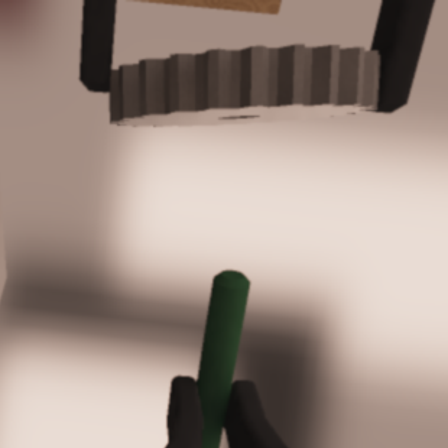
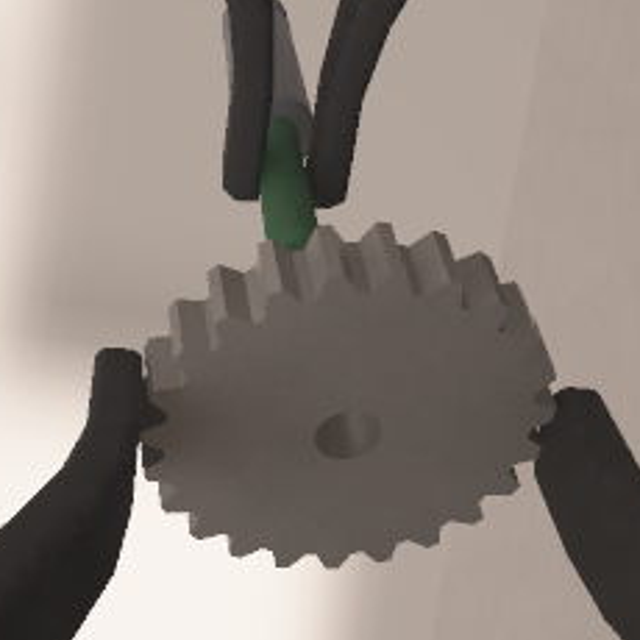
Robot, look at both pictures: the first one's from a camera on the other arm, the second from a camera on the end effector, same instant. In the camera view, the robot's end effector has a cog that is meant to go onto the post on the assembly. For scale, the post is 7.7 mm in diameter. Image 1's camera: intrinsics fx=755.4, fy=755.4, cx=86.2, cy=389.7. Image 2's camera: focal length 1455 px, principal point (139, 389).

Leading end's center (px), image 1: (238, 117)
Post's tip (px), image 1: (232, 274)
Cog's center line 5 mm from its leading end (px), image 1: (239, 88)
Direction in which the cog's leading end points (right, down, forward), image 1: [0.04, 0.96, 0.27]
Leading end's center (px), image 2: (336, 383)
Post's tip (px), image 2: (296, 258)
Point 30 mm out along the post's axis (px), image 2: (313, 354)
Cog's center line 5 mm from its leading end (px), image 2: (343, 413)
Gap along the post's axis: 30 mm
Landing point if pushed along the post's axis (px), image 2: (316, 285)
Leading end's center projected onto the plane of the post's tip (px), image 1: (215, 266)

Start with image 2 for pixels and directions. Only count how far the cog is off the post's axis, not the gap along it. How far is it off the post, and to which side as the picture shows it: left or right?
2 mm to the right

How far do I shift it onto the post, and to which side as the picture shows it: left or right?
2 mm to the left

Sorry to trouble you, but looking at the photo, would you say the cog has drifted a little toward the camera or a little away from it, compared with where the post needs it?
away

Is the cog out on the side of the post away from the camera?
Yes

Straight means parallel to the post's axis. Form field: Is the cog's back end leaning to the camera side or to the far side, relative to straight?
The back end leans 17.0° to the far side.

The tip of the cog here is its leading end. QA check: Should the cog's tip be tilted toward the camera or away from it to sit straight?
The tip should be tilted 17.0° away from the camera.

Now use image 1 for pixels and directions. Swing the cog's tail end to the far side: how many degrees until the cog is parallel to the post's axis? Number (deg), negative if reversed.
-14.6

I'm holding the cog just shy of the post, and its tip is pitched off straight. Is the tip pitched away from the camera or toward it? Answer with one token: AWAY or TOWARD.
TOWARD
